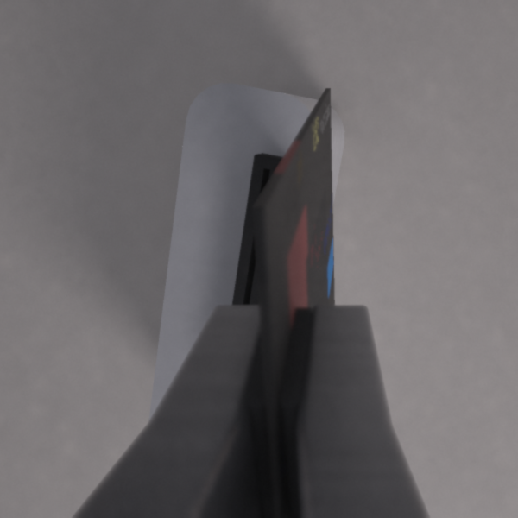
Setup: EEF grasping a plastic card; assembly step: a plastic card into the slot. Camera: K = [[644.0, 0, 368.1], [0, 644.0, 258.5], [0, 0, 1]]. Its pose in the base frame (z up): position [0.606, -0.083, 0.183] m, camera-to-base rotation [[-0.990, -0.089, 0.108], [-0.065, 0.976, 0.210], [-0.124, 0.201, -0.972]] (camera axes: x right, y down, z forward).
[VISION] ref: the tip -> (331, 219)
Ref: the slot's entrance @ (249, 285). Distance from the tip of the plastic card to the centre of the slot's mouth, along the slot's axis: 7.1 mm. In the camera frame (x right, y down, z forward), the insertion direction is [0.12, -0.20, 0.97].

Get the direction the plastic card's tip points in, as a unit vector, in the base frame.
[0.13, -0.14, -0.98]
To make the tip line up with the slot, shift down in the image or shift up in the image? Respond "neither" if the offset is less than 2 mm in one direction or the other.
Down
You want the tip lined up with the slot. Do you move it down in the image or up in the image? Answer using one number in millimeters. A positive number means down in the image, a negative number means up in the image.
17
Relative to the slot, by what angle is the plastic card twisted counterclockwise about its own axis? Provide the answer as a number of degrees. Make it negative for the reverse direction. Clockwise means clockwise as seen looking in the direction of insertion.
10.3
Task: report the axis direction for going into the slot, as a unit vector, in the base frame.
[0.00, 0.00, -1.00]
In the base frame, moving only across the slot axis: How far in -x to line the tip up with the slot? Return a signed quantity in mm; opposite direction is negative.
-20
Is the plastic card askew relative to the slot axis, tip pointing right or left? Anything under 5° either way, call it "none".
Left
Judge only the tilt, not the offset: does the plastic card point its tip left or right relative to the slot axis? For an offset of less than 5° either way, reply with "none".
Left
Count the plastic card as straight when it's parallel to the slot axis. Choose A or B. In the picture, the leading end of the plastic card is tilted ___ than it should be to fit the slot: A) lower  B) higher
B
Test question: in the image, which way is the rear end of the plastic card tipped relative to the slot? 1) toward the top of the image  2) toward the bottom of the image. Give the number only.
2
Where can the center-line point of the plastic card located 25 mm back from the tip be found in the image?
(323, 260)
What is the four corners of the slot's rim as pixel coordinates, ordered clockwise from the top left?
(263, 172), (269, 173), (236, 390), (230, 388)
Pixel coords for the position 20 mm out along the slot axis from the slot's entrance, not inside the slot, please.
(218, 309)
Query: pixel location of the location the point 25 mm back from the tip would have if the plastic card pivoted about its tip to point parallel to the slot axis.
(305, 239)
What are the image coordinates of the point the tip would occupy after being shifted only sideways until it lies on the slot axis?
(239, 292)
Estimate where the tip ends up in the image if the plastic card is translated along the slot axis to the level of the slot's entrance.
(336, 214)
